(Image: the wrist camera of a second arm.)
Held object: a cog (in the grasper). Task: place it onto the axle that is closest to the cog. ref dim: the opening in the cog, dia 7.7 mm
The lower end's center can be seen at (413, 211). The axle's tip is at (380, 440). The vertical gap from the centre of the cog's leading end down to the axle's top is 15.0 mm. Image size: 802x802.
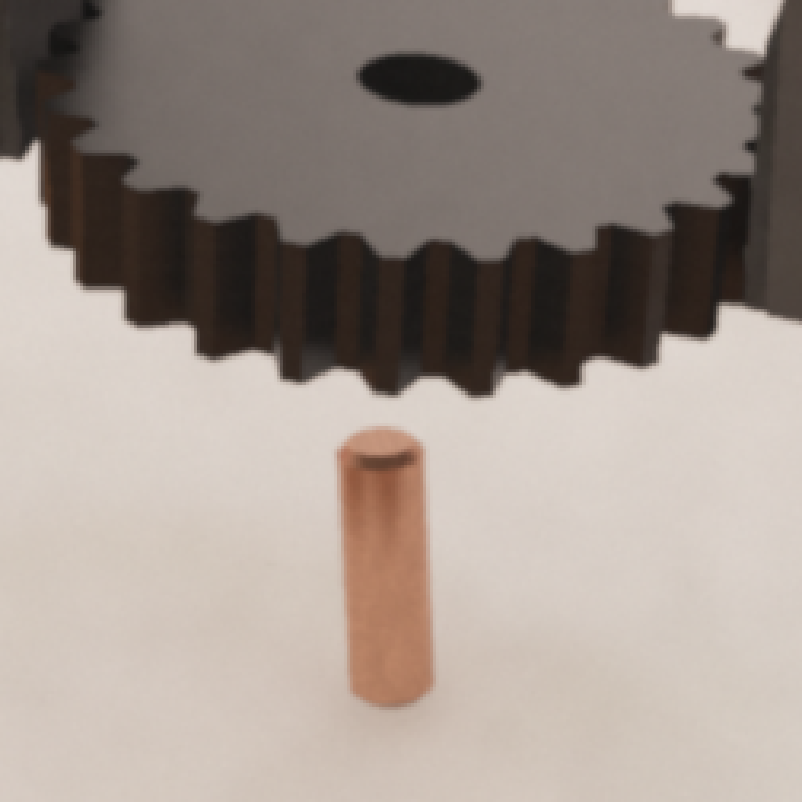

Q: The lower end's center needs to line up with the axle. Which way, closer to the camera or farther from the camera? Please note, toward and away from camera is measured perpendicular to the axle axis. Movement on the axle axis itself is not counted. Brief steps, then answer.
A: Lower end at (413, 211), axle at (380, 440)
Gap along the axis ≈ 15.0 mm
Pushed straight on, it lands at (421, 426)
Its miss has a component of 12.6 px farther from the camera
Scale that way ≈ 6.54 px/mm
Offset = 12.6 / 6.54 = 1.9 mm
Answer: Closer

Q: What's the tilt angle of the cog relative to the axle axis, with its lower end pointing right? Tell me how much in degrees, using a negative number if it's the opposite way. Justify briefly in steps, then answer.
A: Lower end at (413, 211)
10 mm back along its center line: (420, 67)
If it were straight, that would be at (406, 60)
The difference has a component of 12.8 px right
At about 16.33 px/mm, that's 12.8 / 16.33 = 0.8 mm
Its back end leans asin(0.8 / 10) = 5° that way, so its lower end points left
Answer: -5

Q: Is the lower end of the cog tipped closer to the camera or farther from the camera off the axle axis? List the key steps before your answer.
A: Lower end at (413, 211)
10 mm back along its center line: (420, 67)
If it were straight, that would be at (406, 60)
The difference has a component of 6.0 px closer to the camera
At about 5.31 px/mm, that's 6.0 / 5.31 = 1.1 mm
Its back end leans asin(1.1 / 10) = 6° that way, so its lower end points farther from the camera
Answer: Farther
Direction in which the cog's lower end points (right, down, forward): [-0.12, 0.83, 0.55]
